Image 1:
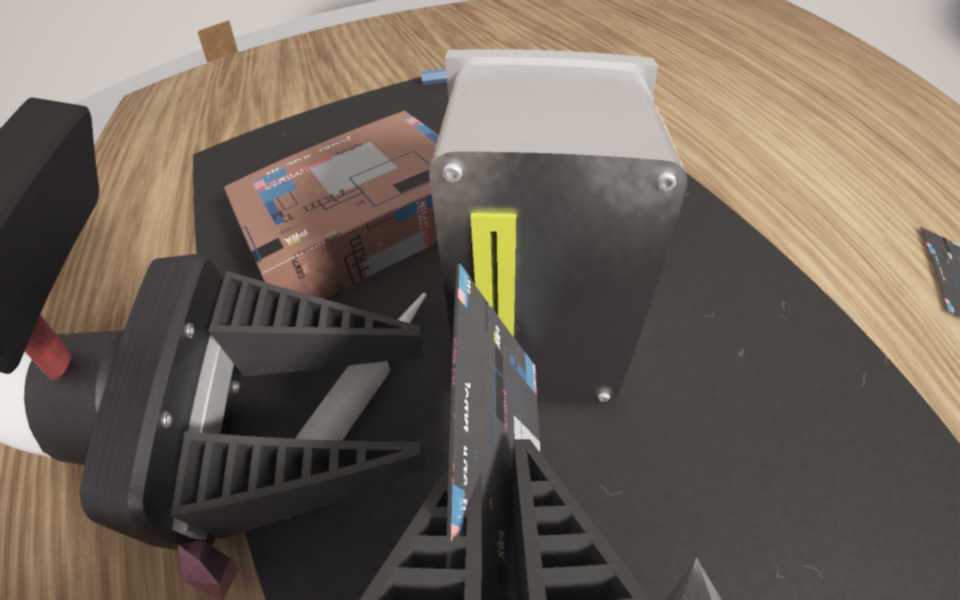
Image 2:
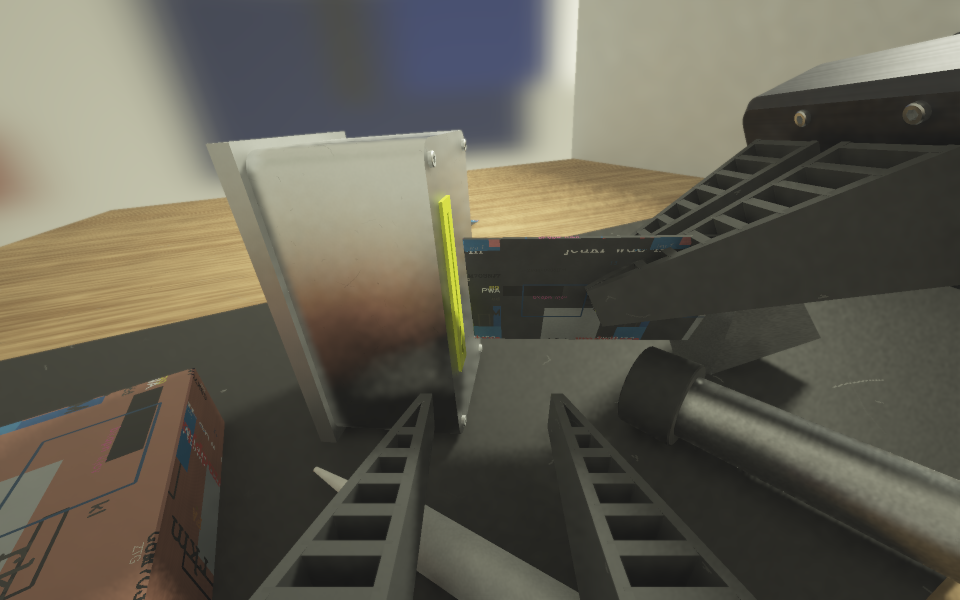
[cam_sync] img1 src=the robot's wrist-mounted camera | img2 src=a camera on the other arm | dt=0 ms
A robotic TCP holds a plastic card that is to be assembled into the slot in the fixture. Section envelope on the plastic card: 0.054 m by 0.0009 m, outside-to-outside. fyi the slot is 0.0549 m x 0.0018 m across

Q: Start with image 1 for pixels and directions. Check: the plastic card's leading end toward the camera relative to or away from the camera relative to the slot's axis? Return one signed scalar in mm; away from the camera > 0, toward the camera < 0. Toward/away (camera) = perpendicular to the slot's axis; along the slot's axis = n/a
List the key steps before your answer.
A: Image 1: tip at [501, 321], slot at [495, 302]
Image 2: tip at [469, 296], slot at [456, 290]
Let g be the gap along the axis, d the offset away from image 1's camera, and s the offset to the right in image 1
s ≈ 2.0 mm
In image 1 it looks 5.3 mm out along the axis: 0.76 g + 0.65 d - 0.01 s = 5.3
In image 2 it looks 2.2 mm across the axis (down is positive): 0.92 d - 0.39 s = 2.2
Solving: g = 4.2 mm, d = 3.2 mm
Answer: +3.2

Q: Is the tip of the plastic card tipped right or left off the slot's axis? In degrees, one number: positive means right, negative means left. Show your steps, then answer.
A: Tip at [501, 321]
50 mm back along its center line: [505, 490]
If it were straight, that would be at [489, 488]
The difference has a component of 15.7 px right
At about 4.24 px/mm, that's 15.7 / 4.24 = 3.7 mm
Its back end leans asin(3.7 / 50) = 4° that way, so its tip points left
Answer: -4

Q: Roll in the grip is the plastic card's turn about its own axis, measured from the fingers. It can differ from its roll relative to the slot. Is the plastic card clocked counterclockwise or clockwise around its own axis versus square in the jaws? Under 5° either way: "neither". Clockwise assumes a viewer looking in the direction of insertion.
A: counterclockwise

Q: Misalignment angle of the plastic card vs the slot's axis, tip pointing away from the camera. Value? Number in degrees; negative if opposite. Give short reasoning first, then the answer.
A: If it were straight, the plastic card would be seen about 52° from end-on
It's seen about 54° from end-on
Its back end leans 54 - 52 = 2° away from the camera, so its tip points toward the camera
Answer: -2

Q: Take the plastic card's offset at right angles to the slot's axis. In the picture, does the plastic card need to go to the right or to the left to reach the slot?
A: It needs to go to the left.

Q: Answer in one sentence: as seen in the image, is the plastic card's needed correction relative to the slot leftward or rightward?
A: Its needed correction is leftward.

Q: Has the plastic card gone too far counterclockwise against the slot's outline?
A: Yes

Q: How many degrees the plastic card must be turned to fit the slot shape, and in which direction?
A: 23° clockwise
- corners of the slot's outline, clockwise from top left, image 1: [490, 232], [497, 232], [499, 355], [493, 355]
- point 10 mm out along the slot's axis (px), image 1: [493, 330]
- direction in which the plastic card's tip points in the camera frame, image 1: [0.00, -0.79, 0.61]
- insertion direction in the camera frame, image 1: [0.07, -0.77, 0.63]
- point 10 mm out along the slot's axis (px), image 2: [484, 290]
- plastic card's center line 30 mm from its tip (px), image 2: [553, 296]
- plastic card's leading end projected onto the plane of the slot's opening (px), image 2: [458, 296]
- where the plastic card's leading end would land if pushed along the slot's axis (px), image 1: [501, 310]

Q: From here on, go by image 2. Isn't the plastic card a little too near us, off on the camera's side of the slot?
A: No

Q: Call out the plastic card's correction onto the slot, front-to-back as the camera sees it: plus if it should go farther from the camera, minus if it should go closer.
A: -3.1 mm
